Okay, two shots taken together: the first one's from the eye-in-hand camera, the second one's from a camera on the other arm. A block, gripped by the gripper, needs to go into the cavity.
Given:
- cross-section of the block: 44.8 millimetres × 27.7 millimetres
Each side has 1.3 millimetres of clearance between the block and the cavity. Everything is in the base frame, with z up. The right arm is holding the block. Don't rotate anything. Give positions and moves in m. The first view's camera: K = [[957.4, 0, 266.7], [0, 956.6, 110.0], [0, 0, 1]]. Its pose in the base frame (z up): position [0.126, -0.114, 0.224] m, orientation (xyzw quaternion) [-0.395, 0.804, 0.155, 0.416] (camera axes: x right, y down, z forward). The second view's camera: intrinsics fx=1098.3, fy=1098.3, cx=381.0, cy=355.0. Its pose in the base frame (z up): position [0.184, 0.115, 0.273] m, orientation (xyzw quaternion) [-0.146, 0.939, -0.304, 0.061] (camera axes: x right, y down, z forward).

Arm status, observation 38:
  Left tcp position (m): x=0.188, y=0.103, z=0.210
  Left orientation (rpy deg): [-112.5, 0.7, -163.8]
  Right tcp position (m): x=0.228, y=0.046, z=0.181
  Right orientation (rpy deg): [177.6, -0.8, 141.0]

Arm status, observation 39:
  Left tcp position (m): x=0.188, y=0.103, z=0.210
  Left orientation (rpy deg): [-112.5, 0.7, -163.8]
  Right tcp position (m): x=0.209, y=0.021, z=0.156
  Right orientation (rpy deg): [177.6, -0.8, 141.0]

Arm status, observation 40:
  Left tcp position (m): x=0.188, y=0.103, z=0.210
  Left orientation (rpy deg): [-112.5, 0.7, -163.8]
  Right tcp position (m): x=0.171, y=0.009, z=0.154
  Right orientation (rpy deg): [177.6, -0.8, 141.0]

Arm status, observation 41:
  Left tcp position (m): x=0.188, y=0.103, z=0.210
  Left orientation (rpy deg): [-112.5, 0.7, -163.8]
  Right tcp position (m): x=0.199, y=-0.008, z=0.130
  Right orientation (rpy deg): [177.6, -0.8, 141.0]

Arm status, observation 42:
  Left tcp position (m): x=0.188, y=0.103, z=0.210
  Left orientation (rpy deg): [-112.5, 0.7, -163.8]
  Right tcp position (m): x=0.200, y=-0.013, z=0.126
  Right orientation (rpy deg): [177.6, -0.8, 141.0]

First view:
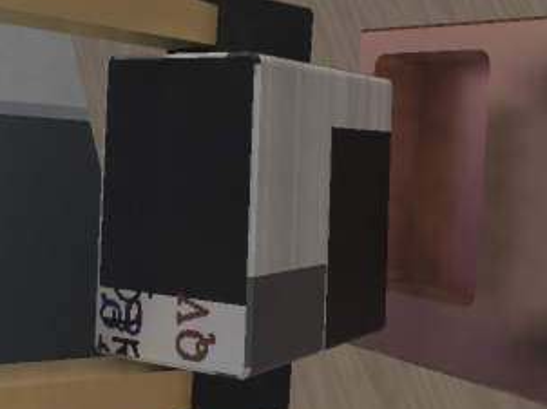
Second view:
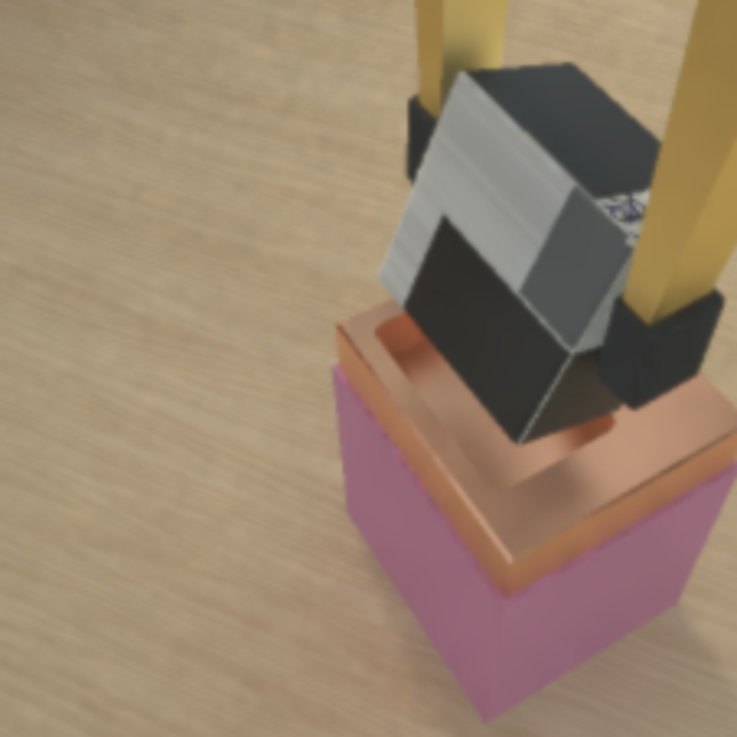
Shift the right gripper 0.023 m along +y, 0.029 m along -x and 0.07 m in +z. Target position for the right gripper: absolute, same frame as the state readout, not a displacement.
x=0.171, y=0.010, z=0.196

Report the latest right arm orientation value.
[177.6, -0.8, 141.0]
